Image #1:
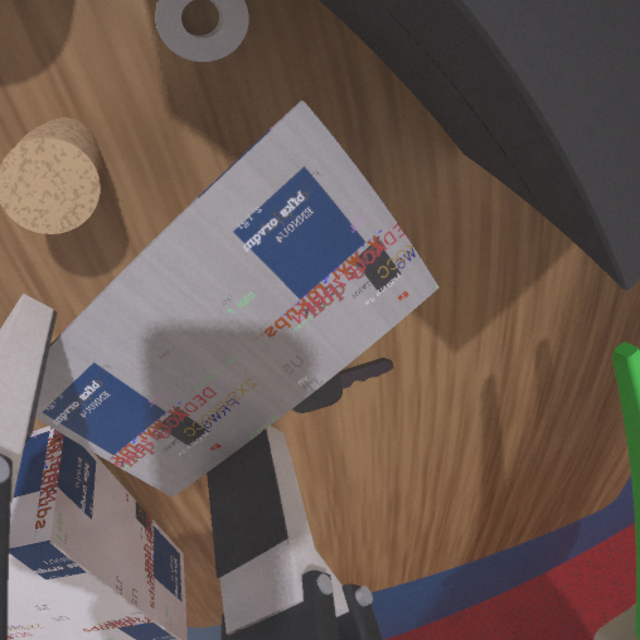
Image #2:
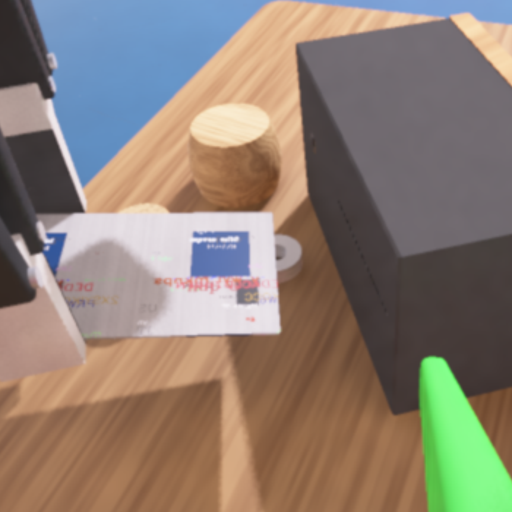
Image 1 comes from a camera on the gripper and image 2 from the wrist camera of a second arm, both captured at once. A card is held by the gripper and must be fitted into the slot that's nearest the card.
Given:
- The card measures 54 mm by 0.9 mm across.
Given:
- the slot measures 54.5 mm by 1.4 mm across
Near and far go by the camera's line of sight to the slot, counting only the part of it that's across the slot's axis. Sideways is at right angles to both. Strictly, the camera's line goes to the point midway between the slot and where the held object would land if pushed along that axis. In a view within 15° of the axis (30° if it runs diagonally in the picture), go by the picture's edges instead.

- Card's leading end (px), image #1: (383, 203)
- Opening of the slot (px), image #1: (477, 115)
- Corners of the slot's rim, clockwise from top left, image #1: (392, 16), (395, 17), (535, 199), (532, 196)
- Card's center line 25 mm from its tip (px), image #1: (292, 283)
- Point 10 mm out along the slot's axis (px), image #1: (445, 149)
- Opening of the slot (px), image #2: (361, 253)
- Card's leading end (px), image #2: (275, 268)
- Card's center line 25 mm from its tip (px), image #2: (194, 269)
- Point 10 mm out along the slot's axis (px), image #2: (330, 260)
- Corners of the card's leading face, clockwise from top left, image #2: (272, 215), (279, 328), (279, 330), (272, 217)
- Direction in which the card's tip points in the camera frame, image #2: [0.99, -0.02, 0.12]
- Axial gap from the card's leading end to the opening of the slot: 27 mm
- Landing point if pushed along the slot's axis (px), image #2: (359, 250)
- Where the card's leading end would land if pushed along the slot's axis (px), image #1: (473, 110)

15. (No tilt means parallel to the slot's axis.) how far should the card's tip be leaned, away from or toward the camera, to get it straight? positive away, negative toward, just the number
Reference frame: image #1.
-10°

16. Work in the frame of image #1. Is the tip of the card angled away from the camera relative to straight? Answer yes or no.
yes

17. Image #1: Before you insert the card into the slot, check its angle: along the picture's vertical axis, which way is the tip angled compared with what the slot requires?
Down

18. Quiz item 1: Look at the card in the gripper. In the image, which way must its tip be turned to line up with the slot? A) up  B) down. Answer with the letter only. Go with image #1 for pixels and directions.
A

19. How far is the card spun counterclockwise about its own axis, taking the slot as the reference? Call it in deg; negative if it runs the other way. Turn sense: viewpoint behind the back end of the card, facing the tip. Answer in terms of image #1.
0
